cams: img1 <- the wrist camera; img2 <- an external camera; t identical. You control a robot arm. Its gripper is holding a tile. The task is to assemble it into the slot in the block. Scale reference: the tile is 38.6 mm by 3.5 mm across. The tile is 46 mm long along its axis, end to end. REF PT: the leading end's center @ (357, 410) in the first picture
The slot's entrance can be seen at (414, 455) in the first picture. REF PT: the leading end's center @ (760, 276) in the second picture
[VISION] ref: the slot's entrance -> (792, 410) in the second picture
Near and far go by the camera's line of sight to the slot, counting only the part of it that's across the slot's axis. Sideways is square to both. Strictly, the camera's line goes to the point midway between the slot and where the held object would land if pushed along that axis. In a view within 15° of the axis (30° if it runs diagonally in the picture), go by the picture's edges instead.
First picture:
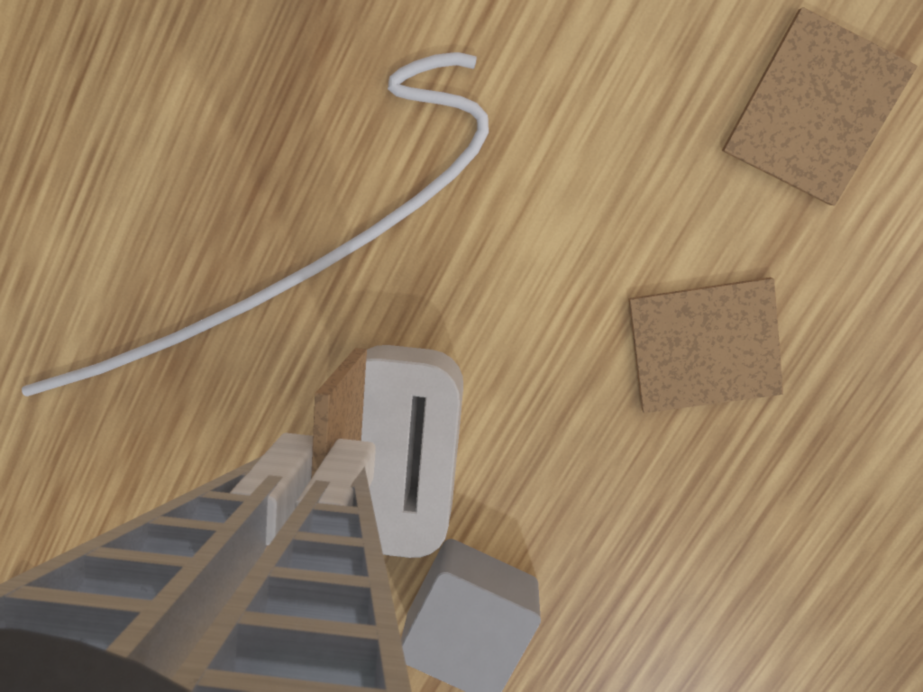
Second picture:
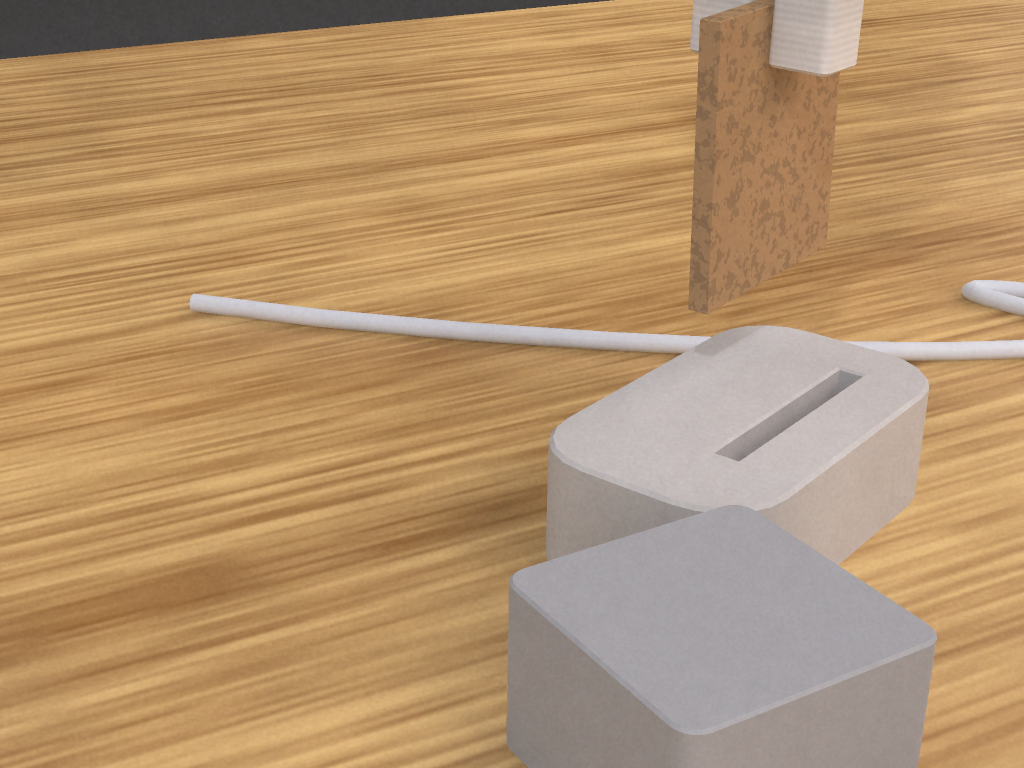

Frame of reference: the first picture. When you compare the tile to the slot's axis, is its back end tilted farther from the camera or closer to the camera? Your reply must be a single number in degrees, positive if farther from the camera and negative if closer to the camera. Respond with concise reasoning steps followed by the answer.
If it were straight, the tile would be seen about 21° from end-on
It's seen about 22° from end-on
Its back end leans 22 - 21 = 1° farther from the camera, so its leading end points closer to the camera
=> +1

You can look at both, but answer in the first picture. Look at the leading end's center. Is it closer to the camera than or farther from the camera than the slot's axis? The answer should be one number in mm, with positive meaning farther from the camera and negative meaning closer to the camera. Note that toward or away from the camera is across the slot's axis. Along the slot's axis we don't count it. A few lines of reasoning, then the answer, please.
The first picture: leading end at (357, 410), slot at (414, 455)
The second picture: leading end at (760, 276), slot at (792, 410)
Let g be the gap along the axis, d the offset away from the first picture's camera, and s the offset to the right in the first picture
s ≈ -21.9 mm
In the first picture it looks -7.2 mm out along the axis: 0.37 g + 0.92 d + 0.11 s = -7.2
In the second picture it looks 21.4 mm out along the axis: 0.91 g - 0.29 d - 0.31 s = 21.4
Solving: g = 12.8 mm, d = -10.3 mm
=> -10.3

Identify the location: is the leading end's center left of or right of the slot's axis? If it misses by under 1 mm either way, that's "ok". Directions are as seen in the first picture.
left
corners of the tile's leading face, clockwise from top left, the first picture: (355, 347), (367, 348), (359, 470), (348, 468)
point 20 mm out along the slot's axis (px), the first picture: (405, 479)
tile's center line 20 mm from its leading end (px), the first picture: (342, 433)
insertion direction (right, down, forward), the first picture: [0.06, -0.22, 0.97]
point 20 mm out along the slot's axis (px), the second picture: (803, 289)
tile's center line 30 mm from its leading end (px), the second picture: (771, 97)
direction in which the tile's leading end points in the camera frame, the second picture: [0.01, 0.91, 0.42]
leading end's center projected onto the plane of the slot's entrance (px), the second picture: (754, 348)
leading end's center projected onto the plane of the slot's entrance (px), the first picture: (365, 398)

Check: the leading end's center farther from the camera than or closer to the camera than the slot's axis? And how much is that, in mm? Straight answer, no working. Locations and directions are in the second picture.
farther, 23.3 mm

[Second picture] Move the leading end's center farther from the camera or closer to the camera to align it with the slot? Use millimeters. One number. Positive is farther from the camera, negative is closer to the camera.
-23.3

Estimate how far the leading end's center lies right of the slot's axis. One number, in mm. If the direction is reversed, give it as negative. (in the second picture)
-6.9

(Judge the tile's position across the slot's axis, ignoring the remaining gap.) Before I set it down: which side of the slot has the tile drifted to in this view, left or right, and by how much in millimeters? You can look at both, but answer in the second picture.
Left, 6.9 millimeters
